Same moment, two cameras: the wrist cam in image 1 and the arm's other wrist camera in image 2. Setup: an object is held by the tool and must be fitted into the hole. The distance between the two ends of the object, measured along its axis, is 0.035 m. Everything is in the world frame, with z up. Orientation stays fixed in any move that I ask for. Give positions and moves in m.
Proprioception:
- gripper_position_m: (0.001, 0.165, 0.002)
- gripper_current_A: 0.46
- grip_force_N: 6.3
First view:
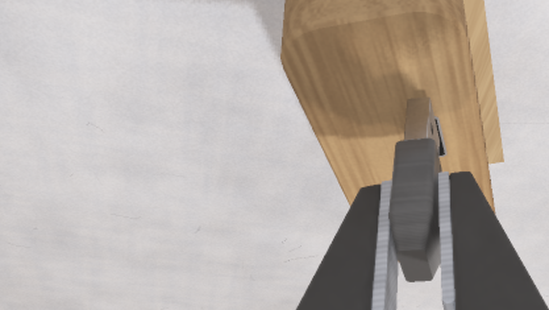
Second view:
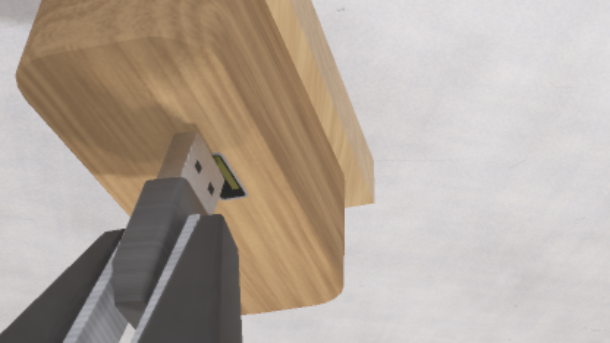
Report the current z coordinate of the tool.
0.002 m

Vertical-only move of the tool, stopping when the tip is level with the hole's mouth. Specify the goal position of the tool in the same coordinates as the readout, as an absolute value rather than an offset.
(0.001, 0.165, 0.000)

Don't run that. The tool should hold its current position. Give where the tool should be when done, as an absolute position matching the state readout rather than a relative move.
(0.001, 0.165, 0.002)
